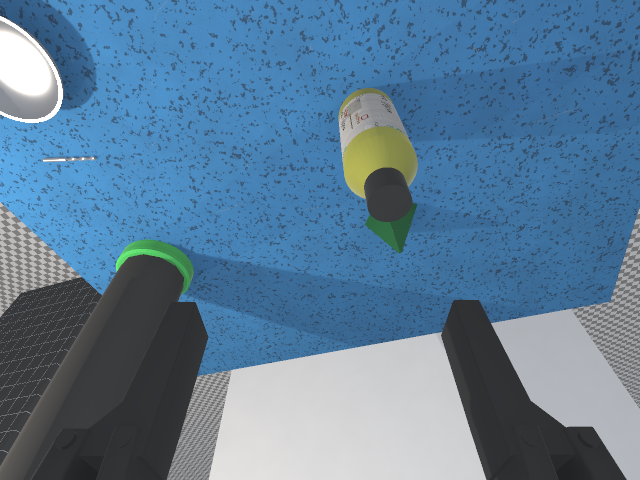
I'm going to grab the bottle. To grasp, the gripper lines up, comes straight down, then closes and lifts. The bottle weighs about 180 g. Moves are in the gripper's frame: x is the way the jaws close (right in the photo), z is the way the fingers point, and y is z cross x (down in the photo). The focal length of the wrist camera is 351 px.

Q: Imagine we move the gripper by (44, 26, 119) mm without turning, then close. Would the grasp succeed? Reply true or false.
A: true

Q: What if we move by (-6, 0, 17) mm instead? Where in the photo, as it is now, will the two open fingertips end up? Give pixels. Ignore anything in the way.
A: (199, 288) and (422, 286)

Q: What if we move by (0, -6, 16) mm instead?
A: (209, 279) and (438, 277)

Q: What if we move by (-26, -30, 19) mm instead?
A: (129, 231) and (380, 228)

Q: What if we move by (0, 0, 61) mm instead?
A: (232, 225) and (414, 223)
